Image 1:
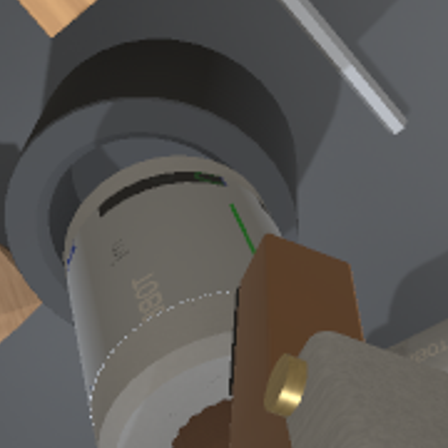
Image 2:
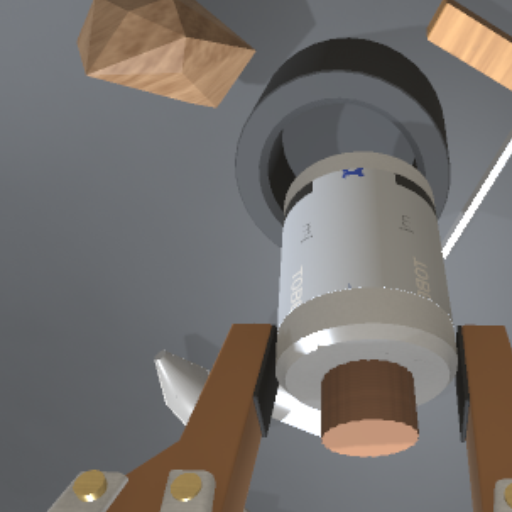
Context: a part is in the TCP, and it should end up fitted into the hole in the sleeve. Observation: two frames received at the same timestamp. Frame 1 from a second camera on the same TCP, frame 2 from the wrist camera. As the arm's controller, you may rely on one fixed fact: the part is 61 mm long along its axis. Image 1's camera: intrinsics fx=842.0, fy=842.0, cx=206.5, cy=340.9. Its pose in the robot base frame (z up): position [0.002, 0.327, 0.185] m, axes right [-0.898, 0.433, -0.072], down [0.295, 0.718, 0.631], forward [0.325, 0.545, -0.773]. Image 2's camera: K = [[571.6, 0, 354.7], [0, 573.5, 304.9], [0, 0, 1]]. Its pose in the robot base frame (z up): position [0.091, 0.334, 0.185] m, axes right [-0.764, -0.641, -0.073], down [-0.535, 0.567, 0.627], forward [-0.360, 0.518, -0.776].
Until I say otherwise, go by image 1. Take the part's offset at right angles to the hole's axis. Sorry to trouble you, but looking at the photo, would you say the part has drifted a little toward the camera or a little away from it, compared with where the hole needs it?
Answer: toward
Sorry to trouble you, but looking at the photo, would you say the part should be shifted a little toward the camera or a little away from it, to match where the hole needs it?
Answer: away
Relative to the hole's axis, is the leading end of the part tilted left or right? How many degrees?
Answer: left, 17°
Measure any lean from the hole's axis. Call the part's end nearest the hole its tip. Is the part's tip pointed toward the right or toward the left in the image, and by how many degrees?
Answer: Toward the left, 17°
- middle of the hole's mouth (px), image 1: (149, 238)
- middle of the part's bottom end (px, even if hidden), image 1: (167, 244)
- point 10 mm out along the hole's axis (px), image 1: (142, 269)
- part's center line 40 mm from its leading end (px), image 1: (220, 398)
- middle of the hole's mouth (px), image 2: (341, 182)
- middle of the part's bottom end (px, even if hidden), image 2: (359, 204)
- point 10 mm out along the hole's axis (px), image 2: (337, 200)
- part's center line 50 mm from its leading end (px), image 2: (367, 386)
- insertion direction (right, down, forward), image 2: [0.07, -0.63, 0.78]
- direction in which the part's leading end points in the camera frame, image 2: [-0.03, -0.82, 0.57]
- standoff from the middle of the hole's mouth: 7.3 mm
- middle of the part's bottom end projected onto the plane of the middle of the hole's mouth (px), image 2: (360, 191)
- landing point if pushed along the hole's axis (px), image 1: (171, 223)
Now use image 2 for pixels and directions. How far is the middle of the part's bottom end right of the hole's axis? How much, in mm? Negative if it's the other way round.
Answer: 5.3
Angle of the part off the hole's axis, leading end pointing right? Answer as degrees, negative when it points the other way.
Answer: -8
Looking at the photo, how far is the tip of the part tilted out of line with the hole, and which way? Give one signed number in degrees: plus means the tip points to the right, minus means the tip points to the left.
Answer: -8°
